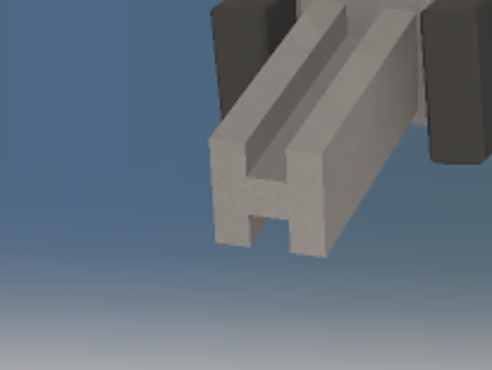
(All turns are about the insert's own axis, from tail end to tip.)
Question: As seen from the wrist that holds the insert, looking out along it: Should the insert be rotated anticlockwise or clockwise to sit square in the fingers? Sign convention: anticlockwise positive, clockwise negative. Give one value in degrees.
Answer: -6.4
